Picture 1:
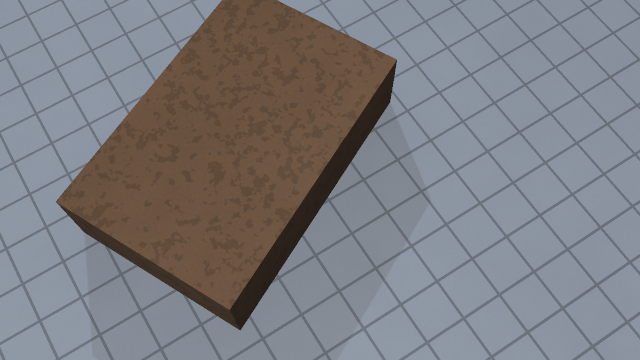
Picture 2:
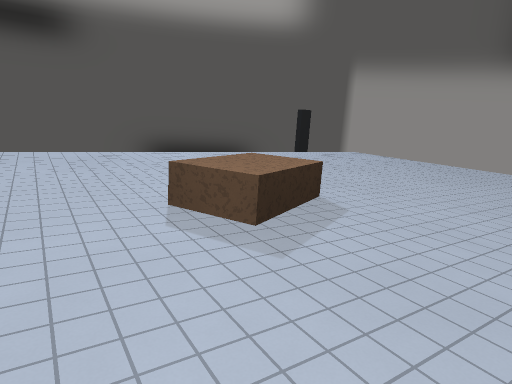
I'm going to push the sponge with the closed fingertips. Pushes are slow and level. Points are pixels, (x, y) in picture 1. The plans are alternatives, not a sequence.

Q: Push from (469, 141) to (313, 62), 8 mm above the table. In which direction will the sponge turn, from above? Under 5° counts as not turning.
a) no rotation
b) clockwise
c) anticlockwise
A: c

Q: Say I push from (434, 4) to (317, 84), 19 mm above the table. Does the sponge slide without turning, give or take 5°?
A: Yes

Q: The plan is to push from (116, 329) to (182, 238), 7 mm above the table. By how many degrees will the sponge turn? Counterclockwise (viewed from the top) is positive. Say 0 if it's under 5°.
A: 0

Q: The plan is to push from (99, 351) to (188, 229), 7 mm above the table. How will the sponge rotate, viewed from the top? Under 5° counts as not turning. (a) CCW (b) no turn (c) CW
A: b

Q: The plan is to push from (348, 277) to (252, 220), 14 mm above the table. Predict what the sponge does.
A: It slides, and turns clockwise by about 10° (seen from above).

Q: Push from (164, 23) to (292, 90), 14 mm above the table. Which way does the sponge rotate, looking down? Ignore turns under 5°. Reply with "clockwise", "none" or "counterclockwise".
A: clockwise

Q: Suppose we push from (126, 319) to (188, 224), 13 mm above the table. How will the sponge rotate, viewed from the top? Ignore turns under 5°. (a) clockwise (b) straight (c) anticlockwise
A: b
